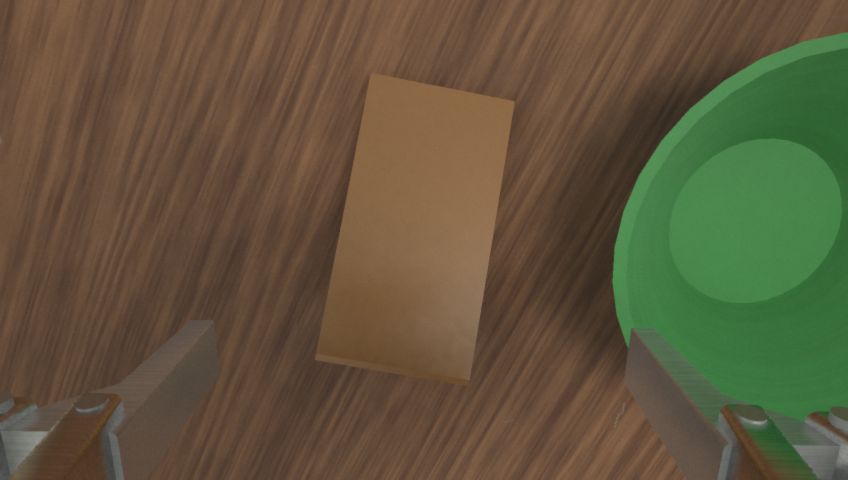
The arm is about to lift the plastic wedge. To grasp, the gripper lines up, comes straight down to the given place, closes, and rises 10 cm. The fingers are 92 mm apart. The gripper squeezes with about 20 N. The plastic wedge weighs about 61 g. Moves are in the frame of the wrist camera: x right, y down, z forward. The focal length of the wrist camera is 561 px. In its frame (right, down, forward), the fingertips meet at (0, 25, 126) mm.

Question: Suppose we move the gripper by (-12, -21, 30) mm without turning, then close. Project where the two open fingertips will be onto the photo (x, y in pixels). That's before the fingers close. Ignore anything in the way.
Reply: (214, 251) and (546, 257)

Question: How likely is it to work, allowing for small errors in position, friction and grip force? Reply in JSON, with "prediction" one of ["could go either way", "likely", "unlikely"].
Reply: {"prediction": "unlikely"}
